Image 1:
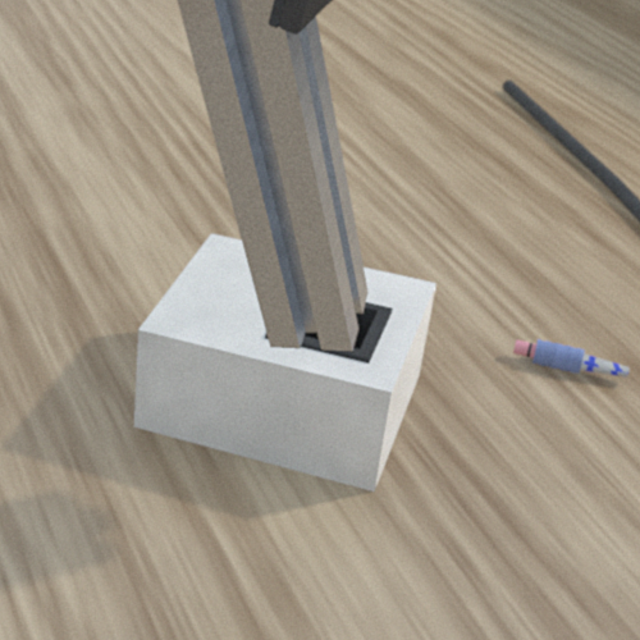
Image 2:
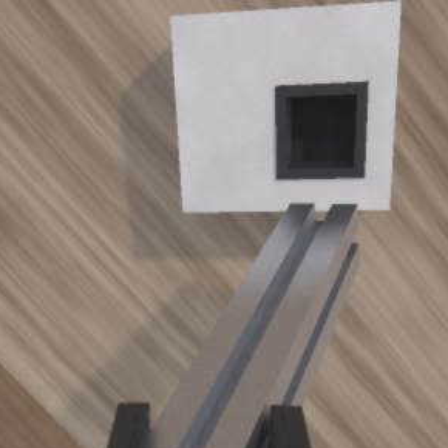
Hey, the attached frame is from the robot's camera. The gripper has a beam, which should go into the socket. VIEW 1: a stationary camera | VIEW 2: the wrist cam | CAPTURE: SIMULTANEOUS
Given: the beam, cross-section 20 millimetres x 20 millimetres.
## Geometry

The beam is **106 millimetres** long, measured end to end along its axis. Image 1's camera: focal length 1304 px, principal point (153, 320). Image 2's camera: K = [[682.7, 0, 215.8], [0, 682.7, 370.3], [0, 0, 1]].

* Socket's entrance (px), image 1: (330, 320)
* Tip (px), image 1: (319, 319)
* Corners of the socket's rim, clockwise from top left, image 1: (302, 292), (378, 310), (359, 349), (280, 330)
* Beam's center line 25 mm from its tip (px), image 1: (302, 241)
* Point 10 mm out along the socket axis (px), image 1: (334, 287)
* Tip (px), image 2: (325, 234)
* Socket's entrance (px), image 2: (320, 132)
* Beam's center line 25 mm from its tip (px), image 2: (303, 277)
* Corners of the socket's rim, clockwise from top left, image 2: (285, 97), (357, 94), (354, 167), (286, 169)
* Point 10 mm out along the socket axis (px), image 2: (319, 135)
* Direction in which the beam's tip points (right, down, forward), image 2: [0.35, -0.62, 0.70]
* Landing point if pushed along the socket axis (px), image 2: (327, 223)
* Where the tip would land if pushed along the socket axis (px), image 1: (312, 376)
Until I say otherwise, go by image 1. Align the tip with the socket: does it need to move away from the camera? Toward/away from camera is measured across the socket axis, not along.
Yes
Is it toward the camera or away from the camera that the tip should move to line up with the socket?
Away
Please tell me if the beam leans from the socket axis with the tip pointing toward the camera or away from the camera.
Away
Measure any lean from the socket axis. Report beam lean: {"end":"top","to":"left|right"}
{"end":"top","to":"left"}
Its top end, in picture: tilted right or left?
left
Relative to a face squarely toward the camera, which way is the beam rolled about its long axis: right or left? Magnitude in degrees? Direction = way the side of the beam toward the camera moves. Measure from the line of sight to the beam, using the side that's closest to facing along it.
21.1° left
